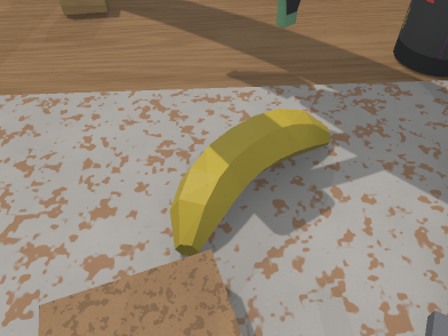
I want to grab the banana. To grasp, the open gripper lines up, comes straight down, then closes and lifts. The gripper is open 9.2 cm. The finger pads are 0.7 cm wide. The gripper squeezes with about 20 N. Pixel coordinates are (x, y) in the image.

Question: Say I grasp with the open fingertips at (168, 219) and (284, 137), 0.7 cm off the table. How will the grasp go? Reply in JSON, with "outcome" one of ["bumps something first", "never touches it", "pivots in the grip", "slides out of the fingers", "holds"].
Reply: {"outcome": "bumps something first"}
